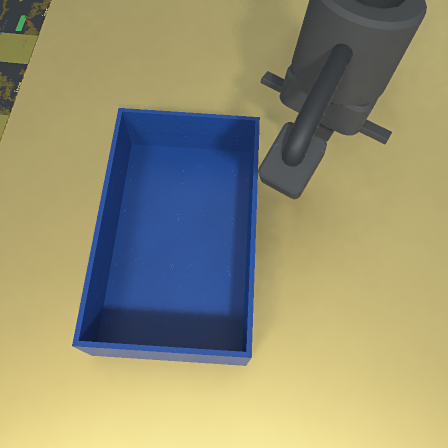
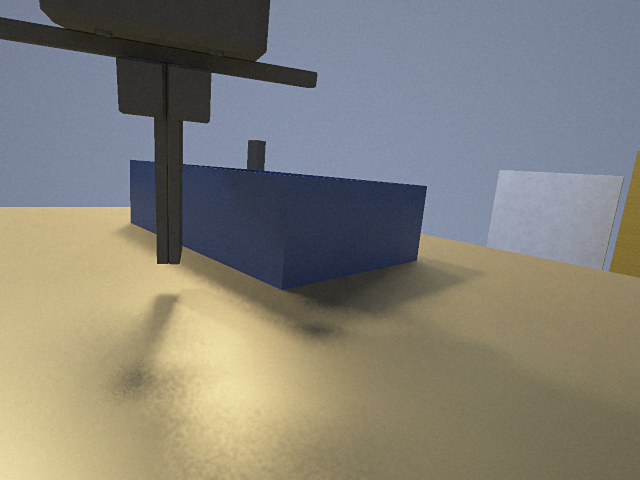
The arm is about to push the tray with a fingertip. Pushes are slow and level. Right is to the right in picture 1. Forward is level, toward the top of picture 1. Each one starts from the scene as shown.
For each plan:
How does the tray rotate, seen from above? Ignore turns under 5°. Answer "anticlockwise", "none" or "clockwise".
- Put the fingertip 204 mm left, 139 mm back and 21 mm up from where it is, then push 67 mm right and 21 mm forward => anticlockwise
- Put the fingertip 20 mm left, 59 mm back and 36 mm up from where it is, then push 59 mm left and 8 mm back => none
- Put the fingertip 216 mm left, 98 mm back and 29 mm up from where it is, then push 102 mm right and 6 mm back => anticlockwise
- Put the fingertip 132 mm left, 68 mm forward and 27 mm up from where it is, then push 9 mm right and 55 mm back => none
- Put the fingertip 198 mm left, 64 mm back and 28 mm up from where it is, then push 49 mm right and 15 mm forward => clockwise
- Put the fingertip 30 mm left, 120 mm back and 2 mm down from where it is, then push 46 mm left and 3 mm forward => clockwise
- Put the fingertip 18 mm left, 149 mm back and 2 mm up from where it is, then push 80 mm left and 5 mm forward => clockwise
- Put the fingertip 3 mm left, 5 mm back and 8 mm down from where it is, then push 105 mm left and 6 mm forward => anticlockwise
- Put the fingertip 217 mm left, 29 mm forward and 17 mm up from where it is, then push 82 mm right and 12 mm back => clockwise
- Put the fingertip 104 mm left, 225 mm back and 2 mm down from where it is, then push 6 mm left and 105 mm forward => none
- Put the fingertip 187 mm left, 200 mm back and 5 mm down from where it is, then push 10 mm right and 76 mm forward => clockwise
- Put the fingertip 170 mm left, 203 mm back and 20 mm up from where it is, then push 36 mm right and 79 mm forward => none
